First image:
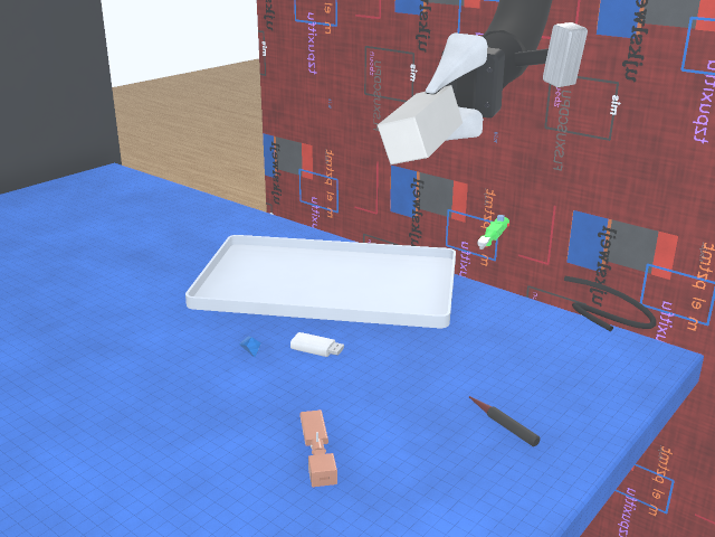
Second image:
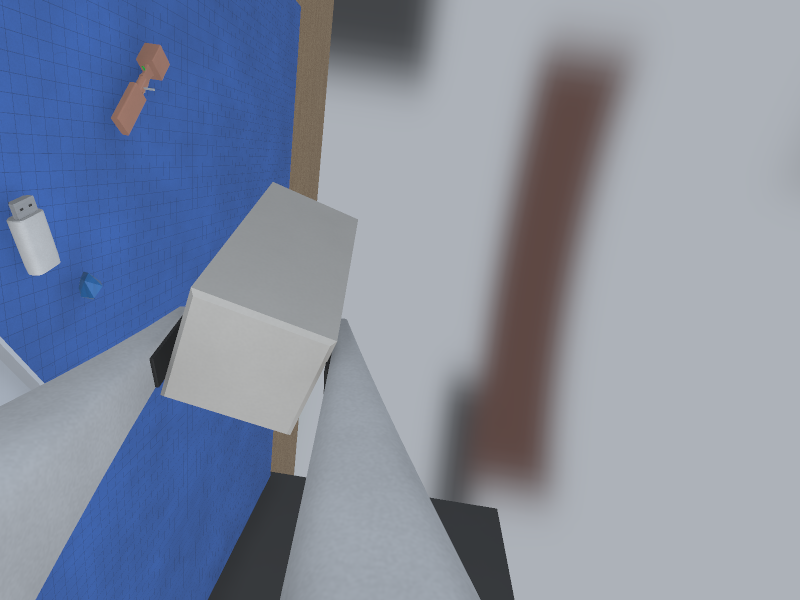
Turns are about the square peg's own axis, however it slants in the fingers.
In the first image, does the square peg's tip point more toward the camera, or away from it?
toward
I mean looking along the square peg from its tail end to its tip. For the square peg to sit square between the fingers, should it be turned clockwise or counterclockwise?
counterclockwise
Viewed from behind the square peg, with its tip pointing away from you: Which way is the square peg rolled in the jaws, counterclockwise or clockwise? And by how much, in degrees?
clockwise, 20 degrees
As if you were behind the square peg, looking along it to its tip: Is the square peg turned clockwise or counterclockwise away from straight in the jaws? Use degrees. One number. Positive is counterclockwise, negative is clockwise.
-20
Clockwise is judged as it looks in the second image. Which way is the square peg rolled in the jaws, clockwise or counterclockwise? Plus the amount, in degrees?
clockwise, 20 degrees
